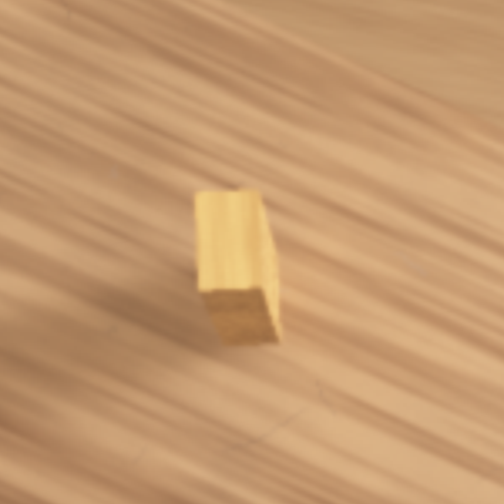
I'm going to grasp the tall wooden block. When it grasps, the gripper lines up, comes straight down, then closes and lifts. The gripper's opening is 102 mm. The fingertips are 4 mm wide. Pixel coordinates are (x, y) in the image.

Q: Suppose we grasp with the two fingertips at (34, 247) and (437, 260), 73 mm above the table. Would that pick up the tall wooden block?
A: Yes.
